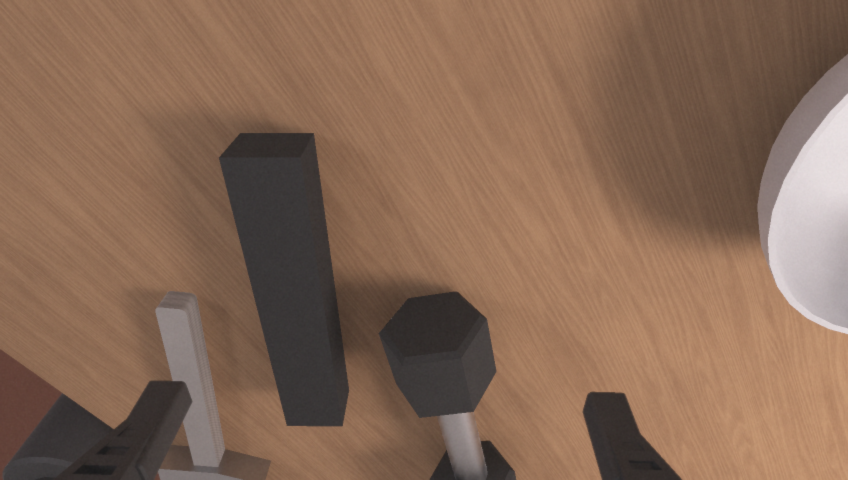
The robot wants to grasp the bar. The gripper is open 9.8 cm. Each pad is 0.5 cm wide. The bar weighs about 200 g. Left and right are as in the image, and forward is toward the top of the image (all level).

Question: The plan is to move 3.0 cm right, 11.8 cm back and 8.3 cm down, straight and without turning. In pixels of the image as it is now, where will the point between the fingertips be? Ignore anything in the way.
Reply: (467, 420)

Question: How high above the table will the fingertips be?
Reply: 7.5 cm

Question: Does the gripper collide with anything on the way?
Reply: No

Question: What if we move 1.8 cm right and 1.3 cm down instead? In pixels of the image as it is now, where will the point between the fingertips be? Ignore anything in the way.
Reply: (456, 359)

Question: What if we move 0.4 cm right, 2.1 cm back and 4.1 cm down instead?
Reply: (410, 340)

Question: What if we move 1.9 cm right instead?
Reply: (464, 398)

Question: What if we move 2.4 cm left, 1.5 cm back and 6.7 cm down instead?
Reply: (339, 277)

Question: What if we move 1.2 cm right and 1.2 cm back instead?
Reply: (433, 427)

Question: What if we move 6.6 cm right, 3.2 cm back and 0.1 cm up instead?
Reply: (625, 479)
